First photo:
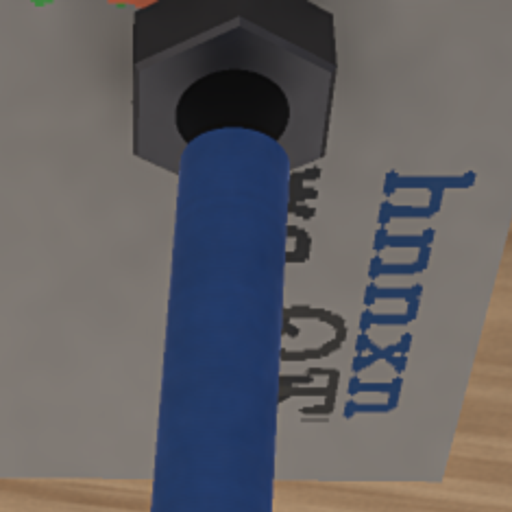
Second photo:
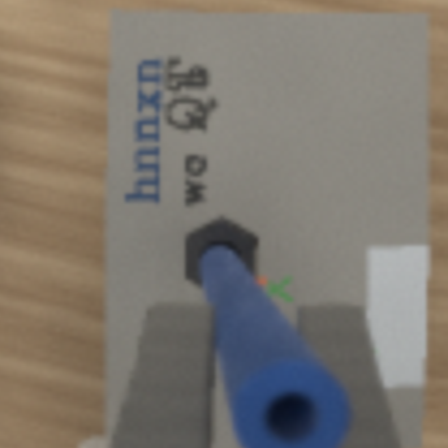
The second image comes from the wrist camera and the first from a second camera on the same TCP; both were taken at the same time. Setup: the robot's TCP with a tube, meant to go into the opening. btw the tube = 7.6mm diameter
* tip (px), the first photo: (234, 166)
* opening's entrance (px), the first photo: (232, 115)
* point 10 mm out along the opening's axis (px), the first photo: (236, 217)
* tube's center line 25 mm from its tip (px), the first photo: (213, 479)
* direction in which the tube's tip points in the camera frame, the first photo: [0.08, -0.91, 0.42]
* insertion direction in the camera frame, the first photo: [0.01, -0.85, 0.52]
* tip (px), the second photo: (219, 265)
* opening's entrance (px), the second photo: (220, 260)
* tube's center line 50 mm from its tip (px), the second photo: (232, 293)
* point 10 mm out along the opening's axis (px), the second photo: (218, 270)
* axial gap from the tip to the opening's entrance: 5.2 mm
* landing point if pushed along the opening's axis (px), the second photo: (220, 260)
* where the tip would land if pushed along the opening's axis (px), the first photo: (232, 114)

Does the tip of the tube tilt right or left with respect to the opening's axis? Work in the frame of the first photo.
right

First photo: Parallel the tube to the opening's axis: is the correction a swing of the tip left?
yes

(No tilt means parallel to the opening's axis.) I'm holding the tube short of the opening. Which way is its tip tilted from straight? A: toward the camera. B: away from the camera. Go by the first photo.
A

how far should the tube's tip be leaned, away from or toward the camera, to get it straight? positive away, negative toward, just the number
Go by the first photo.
+6°

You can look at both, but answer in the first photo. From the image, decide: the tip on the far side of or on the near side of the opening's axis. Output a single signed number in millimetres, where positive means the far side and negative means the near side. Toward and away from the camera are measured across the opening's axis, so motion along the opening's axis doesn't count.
-0.1

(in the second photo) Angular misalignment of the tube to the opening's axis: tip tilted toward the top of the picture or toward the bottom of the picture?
down

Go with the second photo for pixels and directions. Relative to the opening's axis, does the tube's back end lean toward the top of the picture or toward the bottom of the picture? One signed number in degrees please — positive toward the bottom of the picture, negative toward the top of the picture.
-7
